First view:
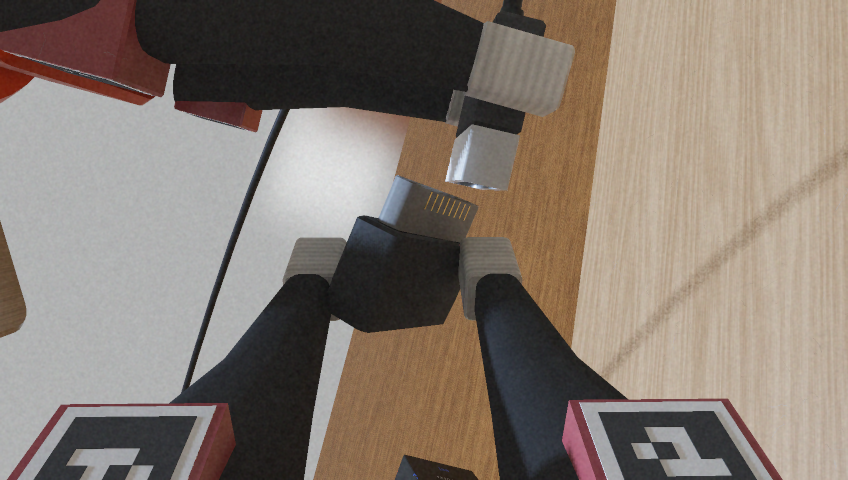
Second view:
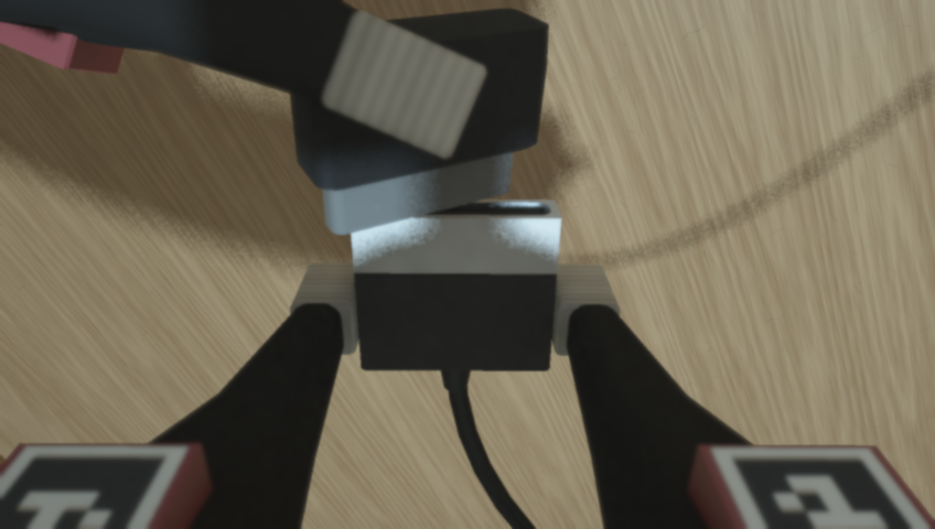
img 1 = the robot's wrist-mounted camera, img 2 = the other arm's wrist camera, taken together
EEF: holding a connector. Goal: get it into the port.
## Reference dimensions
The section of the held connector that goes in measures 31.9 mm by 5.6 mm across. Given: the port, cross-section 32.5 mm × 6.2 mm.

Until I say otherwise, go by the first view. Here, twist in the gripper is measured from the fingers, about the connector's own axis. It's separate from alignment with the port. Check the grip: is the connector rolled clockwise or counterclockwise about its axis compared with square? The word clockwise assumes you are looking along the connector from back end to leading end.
Counterclockwise
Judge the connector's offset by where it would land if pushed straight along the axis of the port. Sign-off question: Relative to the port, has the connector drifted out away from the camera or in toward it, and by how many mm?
In toward the camera, 6.0 mm
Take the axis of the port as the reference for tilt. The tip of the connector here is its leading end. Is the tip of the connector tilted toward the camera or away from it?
toward
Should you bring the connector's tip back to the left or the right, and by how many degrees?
The left, 10°
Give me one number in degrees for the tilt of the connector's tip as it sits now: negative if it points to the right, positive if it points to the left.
-10°
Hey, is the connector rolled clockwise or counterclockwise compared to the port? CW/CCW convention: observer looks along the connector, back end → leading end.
Counterclockwise
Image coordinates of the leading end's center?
(442, 192)
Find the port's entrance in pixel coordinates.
(472, 185)
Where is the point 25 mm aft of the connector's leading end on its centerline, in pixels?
(395, 302)
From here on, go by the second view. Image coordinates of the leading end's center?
(422, 205)
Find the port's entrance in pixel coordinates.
(456, 208)
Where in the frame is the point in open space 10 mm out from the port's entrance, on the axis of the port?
(456, 151)
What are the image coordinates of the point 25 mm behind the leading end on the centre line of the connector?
(424, 51)
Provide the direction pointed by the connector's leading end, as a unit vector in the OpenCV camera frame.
[-0.05, 0.81, 0.59]
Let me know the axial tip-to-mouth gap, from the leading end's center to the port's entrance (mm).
2.8 mm
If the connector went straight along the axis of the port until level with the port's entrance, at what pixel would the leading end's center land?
(422, 221)
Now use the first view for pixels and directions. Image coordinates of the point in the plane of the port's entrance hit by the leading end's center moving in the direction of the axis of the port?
(445, 178)
